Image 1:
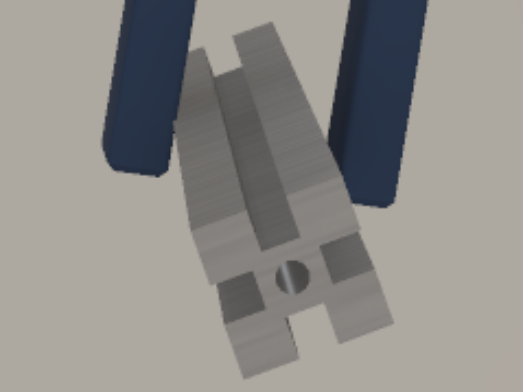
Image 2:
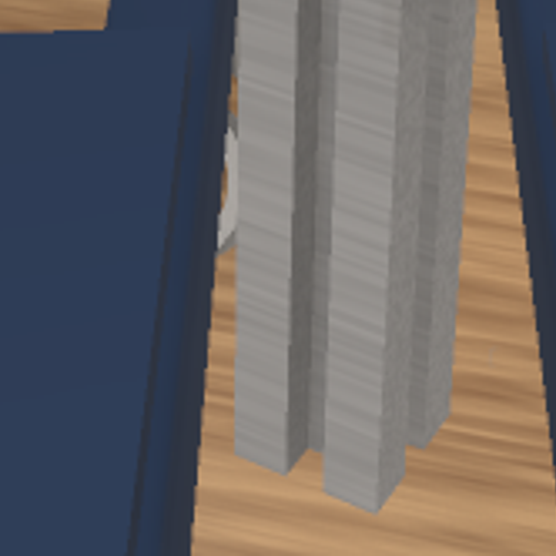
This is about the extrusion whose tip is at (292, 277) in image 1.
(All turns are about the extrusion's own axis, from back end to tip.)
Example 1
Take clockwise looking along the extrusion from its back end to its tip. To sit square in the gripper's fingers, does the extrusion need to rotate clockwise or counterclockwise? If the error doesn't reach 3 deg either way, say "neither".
Counterclockwise
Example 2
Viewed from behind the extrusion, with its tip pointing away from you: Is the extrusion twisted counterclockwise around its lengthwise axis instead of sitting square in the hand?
No
